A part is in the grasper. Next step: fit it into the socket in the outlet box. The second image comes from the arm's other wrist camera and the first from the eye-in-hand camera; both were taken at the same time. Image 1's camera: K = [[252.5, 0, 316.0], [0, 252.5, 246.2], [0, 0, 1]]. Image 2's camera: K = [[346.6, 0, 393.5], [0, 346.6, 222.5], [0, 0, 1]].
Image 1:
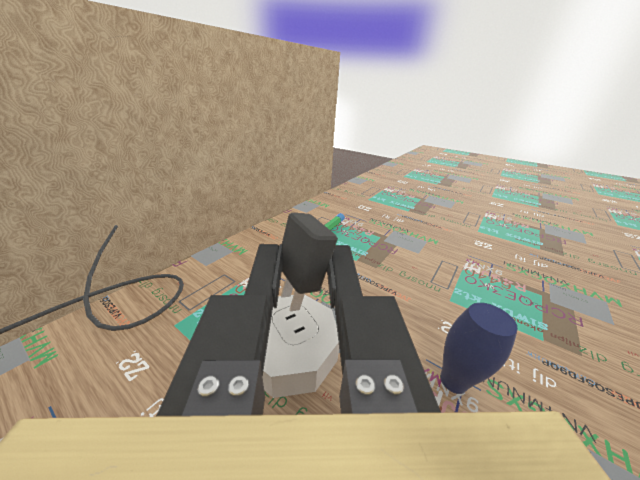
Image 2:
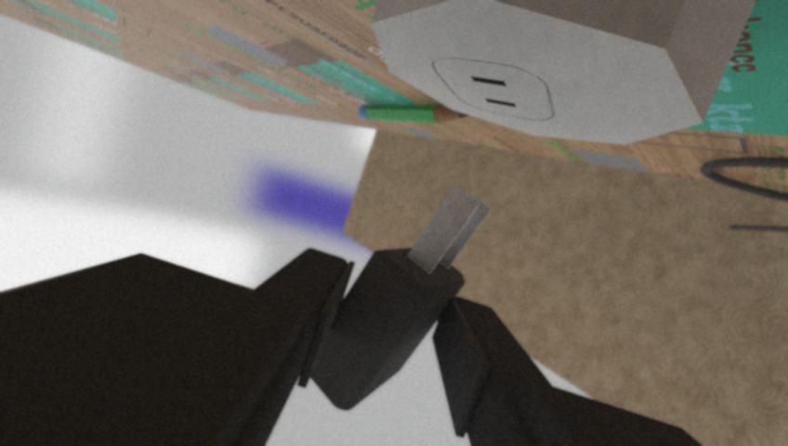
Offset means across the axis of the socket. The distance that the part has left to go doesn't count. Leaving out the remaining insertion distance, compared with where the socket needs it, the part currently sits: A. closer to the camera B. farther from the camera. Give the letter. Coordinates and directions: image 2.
A

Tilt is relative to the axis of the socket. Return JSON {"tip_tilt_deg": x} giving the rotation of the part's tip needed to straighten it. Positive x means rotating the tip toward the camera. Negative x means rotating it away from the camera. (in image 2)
{"tip_tilt_deg": -5}

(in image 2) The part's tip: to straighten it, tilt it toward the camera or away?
Away, by 5°.

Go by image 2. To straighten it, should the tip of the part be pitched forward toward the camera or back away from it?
The tip should be pitched back away from the camera.

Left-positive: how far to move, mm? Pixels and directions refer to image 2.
4 mm

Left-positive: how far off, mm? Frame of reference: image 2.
-4 mm

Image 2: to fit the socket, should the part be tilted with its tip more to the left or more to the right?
left

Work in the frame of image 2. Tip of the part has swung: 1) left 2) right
2

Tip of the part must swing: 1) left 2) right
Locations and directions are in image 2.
1
